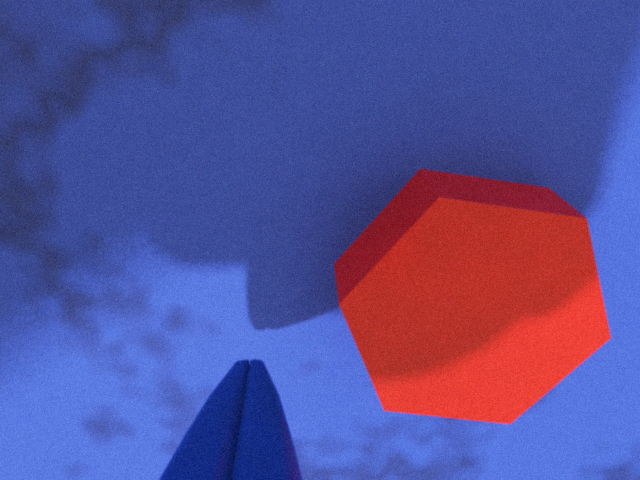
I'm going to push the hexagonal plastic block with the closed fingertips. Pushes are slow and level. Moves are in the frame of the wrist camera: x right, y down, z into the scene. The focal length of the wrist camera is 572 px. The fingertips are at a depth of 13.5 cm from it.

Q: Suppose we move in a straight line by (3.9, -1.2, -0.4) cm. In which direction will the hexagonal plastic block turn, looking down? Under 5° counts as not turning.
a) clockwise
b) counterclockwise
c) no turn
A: c

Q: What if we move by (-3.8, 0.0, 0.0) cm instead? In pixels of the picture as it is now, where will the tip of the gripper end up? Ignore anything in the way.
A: (90, 367)

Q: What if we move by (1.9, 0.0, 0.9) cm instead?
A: (330, 359)

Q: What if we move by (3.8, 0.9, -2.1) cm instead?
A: (430, 437)
